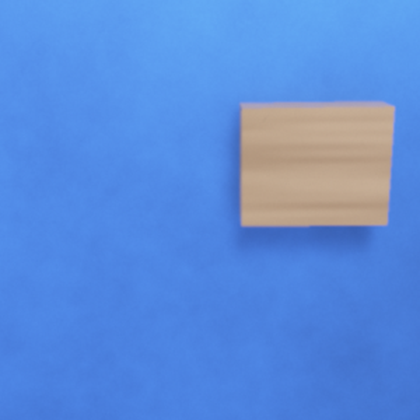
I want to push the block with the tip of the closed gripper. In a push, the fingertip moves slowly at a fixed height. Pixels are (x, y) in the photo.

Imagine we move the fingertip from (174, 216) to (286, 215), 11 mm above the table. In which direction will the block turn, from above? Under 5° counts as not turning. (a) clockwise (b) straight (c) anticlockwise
c

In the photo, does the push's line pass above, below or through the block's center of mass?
Below it

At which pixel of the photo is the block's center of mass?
(312, 163)

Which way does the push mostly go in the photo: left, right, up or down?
right
